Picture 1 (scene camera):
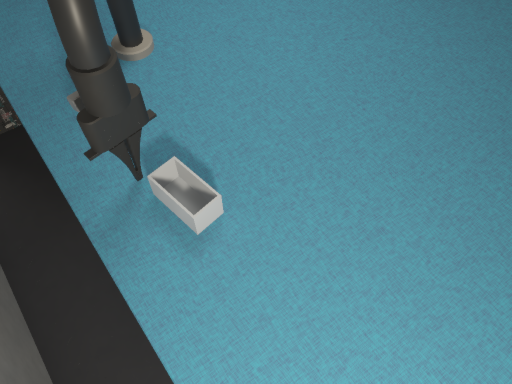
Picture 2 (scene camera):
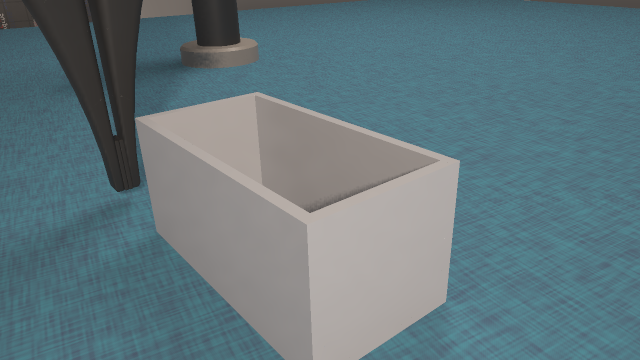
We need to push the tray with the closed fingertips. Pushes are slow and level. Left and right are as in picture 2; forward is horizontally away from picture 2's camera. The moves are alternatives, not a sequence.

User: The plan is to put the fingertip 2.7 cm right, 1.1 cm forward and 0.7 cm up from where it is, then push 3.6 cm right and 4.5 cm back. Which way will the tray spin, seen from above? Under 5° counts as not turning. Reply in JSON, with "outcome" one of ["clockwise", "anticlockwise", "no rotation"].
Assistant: {"outcome": "no rotation"}

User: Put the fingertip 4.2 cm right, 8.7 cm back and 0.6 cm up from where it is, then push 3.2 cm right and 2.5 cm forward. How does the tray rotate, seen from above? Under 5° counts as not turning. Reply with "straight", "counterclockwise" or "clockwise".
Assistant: straight

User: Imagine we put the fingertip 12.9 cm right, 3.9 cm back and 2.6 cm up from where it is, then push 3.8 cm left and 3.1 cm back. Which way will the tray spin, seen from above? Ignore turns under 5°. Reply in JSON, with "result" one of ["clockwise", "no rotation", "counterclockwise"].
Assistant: {"result": "clockwise"}

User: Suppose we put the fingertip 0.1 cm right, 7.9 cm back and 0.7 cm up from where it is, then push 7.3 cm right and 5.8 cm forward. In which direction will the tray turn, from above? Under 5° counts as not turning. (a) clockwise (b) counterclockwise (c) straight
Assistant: a

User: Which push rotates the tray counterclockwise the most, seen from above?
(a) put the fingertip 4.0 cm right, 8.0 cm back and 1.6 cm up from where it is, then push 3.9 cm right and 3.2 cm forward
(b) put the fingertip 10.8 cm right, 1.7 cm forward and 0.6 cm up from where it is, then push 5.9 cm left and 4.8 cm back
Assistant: (b)

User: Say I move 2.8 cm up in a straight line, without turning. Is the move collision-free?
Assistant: Yes.

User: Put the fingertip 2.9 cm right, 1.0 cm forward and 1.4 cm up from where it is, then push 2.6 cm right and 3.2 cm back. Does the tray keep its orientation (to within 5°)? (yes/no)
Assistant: yes

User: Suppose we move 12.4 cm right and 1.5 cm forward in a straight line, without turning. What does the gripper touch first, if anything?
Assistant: The tray

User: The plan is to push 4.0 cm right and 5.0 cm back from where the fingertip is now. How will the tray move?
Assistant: It slides, and turns counterclockwise by about 10° (seen from above).

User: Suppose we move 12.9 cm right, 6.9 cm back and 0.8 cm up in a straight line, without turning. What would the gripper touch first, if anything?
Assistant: The tray

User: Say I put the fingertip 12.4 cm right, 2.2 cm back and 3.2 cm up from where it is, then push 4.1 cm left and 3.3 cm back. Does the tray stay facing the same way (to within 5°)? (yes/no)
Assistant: yes

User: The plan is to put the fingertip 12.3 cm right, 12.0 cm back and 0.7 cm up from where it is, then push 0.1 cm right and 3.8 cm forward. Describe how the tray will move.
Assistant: It slides, and turns counterclockwise by about 10° (seen from above).

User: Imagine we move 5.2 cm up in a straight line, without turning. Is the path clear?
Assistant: Yes.

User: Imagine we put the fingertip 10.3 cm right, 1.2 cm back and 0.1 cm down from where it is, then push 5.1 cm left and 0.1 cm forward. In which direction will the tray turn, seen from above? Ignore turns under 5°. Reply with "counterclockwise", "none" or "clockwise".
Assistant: counterclockwise
